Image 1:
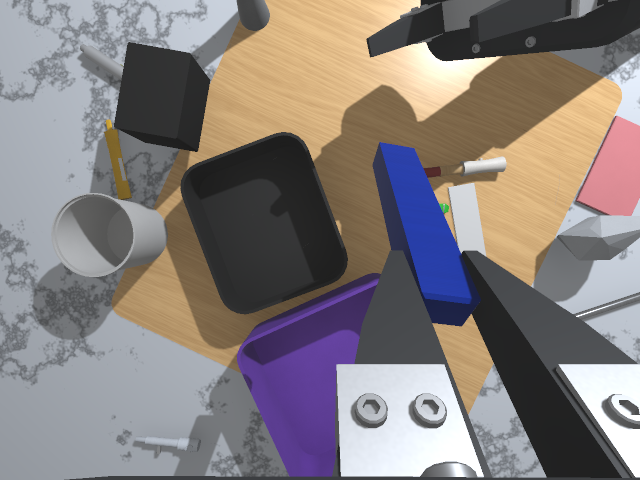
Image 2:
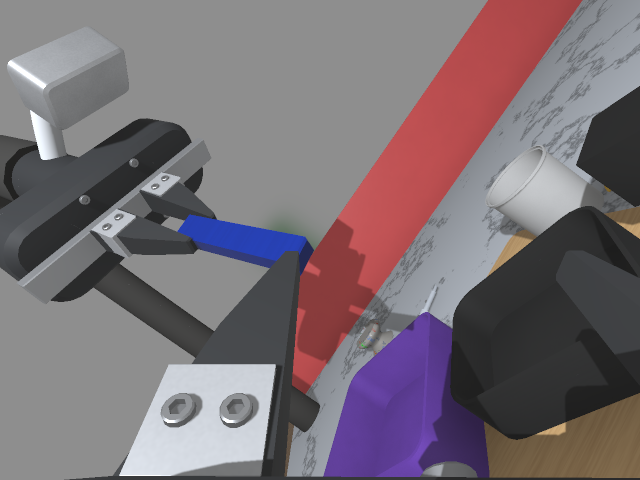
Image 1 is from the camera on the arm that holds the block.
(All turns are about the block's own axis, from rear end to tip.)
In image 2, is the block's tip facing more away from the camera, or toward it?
toward

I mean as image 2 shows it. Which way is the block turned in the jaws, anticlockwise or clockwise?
anticlockwise

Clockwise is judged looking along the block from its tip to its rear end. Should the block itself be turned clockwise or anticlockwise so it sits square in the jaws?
clockwise

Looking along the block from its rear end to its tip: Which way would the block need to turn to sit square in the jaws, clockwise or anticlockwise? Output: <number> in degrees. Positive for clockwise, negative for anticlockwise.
-10.7

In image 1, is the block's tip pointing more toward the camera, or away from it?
away
